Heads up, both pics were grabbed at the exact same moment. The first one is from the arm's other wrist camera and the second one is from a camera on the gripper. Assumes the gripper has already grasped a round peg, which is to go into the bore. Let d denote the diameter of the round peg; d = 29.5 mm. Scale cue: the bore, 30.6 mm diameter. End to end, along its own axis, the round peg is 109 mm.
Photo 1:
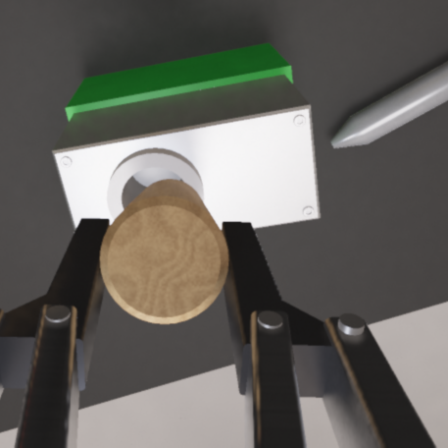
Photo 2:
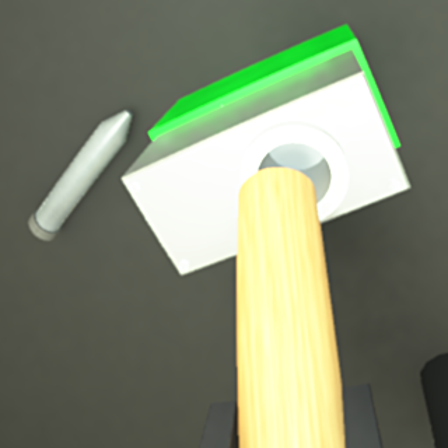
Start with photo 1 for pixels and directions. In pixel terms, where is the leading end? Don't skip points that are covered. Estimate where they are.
[169, 213]
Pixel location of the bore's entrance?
[155, 199]
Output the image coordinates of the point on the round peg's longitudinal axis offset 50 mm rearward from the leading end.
[167, 228]
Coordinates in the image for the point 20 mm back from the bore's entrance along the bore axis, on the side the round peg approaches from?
[154, 220]
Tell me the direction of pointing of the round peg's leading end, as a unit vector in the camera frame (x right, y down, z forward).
[0.04, -0.04, 1.00]
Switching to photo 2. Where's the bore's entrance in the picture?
[294, 177]
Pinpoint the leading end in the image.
[276, 192]
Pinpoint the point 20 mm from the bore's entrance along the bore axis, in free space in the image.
[292, 199]
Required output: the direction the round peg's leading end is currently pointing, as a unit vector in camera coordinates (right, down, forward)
[-0.09, -0.68, 0.73]
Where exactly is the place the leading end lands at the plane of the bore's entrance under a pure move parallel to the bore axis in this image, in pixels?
[278, 179]
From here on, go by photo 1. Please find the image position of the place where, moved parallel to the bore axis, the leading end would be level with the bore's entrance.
[169, 200]
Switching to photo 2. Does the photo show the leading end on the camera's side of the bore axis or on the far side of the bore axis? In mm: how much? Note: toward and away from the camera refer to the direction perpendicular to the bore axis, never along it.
far side, 1.6 mm
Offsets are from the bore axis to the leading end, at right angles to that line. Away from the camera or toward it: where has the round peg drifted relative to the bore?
Away from it
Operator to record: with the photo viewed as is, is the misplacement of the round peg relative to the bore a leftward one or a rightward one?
Leftward
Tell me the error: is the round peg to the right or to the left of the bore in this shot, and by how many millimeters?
To the left, 6.2 millimeters
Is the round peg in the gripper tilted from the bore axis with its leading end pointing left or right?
left
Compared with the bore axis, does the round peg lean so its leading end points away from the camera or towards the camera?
towards
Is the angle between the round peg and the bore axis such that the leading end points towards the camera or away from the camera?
towards
